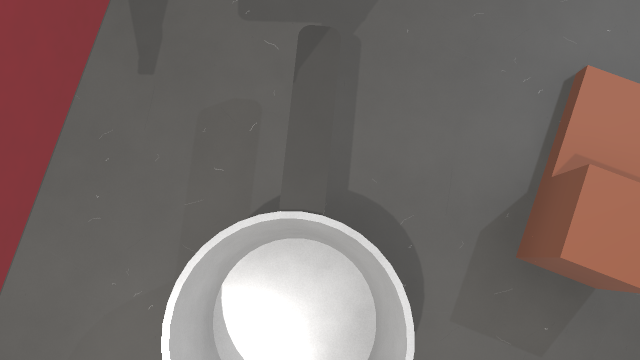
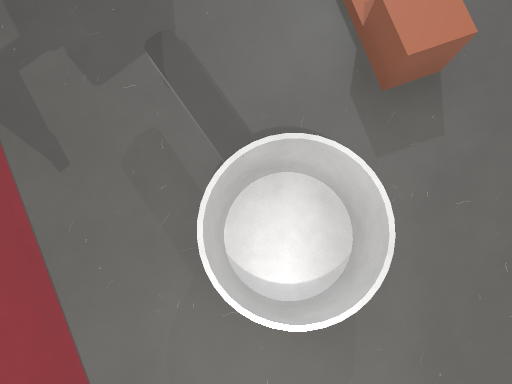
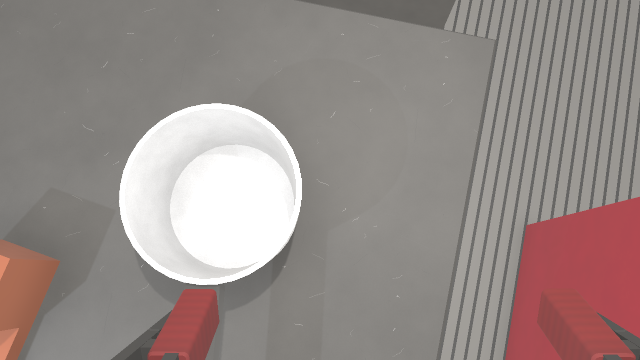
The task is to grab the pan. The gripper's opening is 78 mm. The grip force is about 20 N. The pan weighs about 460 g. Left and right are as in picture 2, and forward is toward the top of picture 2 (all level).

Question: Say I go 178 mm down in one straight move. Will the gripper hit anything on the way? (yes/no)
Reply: no
